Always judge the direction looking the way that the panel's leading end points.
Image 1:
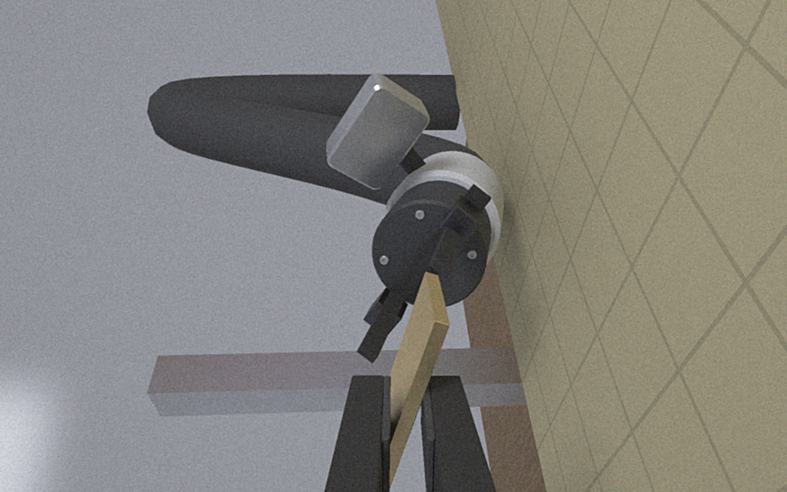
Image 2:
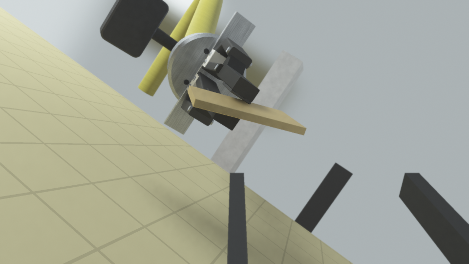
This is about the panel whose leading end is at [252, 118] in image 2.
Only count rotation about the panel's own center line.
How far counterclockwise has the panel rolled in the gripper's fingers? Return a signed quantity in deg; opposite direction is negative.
-17

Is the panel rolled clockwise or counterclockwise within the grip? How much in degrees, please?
clockwise, 17 degrees

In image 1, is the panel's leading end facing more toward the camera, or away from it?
away
